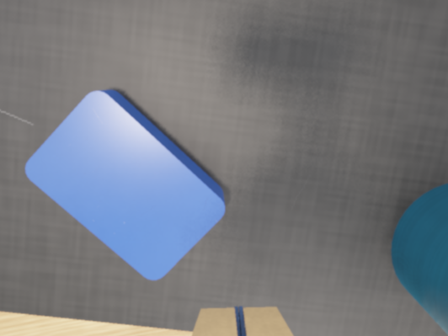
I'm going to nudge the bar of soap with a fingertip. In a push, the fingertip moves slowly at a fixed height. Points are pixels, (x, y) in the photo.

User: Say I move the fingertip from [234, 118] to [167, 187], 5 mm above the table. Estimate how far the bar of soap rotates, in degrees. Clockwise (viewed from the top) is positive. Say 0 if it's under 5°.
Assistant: 33
